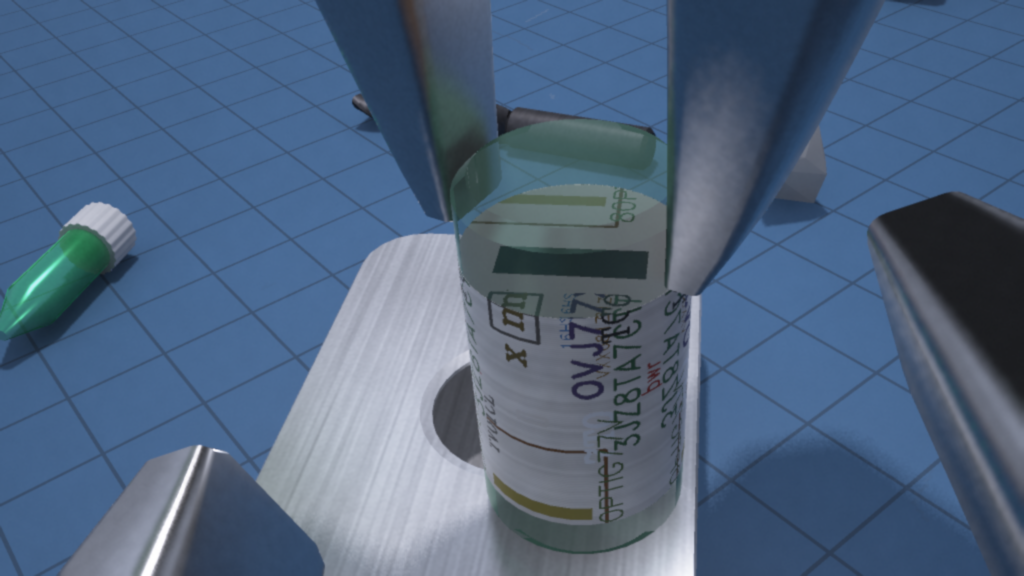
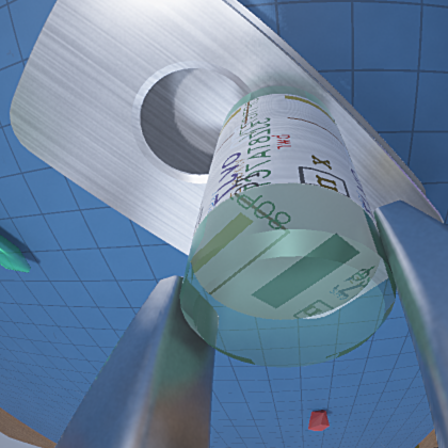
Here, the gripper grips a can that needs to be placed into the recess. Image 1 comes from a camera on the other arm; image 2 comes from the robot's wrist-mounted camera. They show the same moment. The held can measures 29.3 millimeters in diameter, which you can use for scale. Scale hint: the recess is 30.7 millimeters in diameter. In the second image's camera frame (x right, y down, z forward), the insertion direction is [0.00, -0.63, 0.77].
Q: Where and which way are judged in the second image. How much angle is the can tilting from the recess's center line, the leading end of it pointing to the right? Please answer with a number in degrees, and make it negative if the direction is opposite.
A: 0
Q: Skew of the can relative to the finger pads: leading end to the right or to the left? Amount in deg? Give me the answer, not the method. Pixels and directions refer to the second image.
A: 0°
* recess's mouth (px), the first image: [522, 402]
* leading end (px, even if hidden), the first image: [583, 483]
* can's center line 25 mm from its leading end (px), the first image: [578, 358]
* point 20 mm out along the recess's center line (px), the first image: [514, 308]
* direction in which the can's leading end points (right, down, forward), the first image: [0.07, 0.80, 0.59]
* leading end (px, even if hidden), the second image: [279, 138]
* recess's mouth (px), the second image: [194, 126]
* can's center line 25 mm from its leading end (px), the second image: [282, 194]
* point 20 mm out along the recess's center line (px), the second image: [177, 165]
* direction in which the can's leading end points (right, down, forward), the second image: [-0.01, -0.64, 0.77]
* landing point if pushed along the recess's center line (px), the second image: [279, 136]
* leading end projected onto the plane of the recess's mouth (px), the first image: [583, 489]
